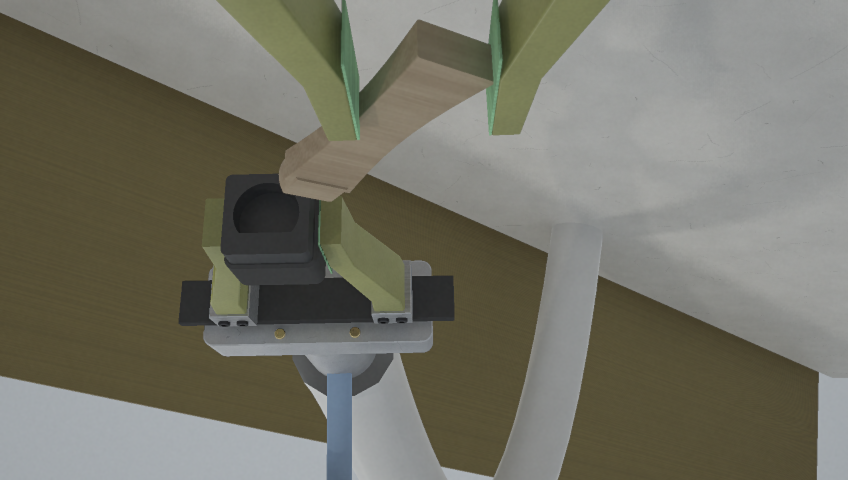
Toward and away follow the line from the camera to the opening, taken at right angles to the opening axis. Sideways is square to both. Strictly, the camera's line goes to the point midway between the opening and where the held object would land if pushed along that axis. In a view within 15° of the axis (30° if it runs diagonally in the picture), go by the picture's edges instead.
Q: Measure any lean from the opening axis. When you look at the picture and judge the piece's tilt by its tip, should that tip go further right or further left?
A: The tip should go further right.

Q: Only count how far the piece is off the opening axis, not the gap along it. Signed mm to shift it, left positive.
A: 15.4 mm

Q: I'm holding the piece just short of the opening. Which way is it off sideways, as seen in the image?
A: Right.

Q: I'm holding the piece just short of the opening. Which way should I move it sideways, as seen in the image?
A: Left.
